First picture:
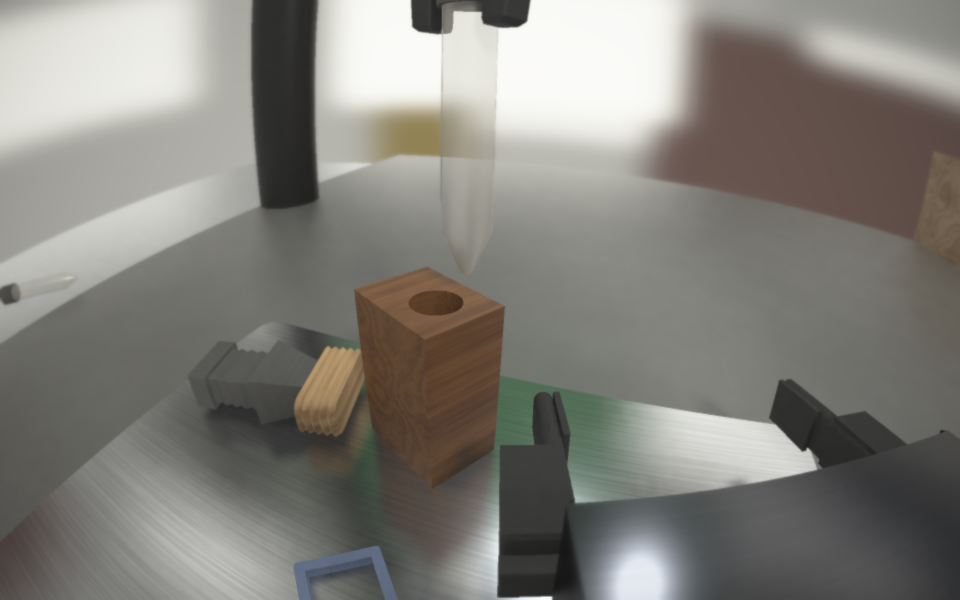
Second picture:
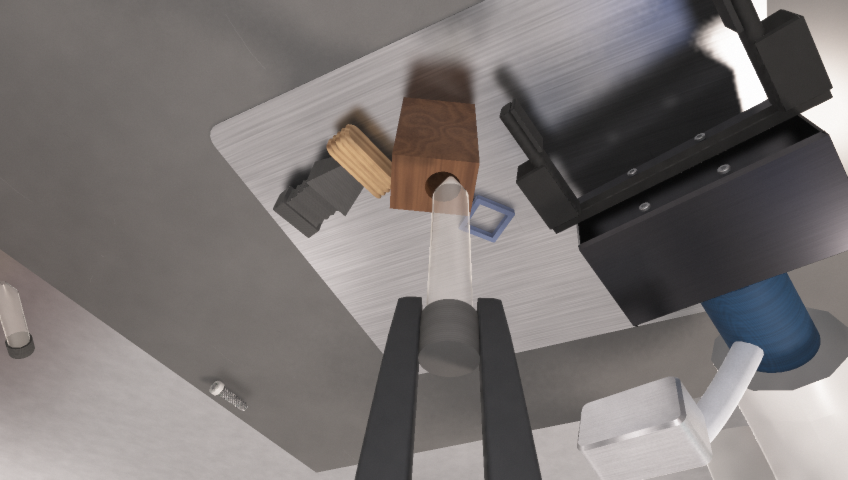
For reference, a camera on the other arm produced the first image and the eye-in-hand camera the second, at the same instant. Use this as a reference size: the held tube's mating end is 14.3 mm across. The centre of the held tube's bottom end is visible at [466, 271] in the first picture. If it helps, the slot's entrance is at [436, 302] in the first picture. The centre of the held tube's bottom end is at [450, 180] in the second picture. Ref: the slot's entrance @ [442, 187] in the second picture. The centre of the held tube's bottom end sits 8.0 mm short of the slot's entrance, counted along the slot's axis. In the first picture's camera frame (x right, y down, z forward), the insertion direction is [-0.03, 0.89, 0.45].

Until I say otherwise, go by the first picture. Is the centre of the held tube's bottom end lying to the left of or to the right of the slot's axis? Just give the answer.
Right
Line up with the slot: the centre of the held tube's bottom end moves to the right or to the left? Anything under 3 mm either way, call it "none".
Left
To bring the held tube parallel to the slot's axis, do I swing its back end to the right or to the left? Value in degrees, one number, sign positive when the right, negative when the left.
0.7
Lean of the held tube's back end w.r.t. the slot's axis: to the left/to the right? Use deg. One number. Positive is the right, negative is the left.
-0.7
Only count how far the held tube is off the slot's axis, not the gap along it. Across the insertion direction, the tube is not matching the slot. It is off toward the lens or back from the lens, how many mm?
Back from the lens, 4.0 mm.
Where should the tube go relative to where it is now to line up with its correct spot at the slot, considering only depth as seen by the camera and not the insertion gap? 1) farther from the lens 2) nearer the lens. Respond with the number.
2
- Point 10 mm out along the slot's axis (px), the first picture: [435, 270]
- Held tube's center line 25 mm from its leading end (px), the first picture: [467, 187]
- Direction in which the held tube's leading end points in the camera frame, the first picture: [-0.02, 0.89, 0.46]
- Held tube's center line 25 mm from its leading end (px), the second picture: [450, 217]
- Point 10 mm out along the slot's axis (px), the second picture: [442, 200]
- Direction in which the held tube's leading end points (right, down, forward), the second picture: [0.05, -0.66, 0.75]
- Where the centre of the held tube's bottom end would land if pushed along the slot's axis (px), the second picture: [450, 169]
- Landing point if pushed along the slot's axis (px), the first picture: [465, 296]
